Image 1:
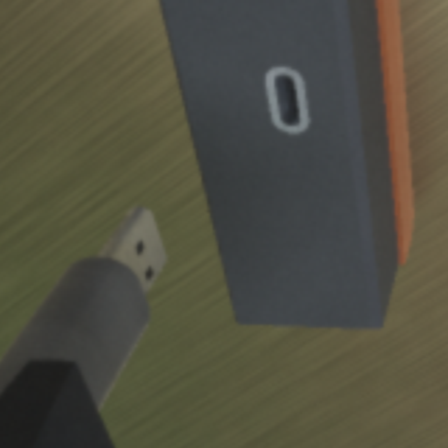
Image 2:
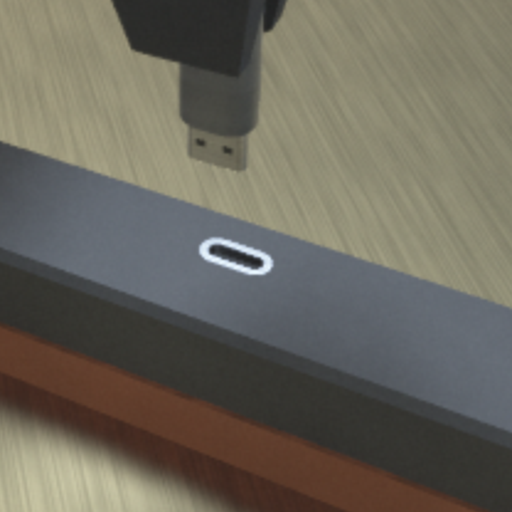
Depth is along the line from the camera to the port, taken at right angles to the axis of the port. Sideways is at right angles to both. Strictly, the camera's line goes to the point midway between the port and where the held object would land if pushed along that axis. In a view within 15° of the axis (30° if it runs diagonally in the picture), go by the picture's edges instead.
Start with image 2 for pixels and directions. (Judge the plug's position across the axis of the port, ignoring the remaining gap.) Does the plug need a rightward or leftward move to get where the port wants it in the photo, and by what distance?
Rightward, 2.8 mm
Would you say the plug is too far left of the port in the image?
Yes
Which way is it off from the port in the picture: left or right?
Left
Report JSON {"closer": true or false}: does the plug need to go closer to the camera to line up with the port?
{"closer": false}
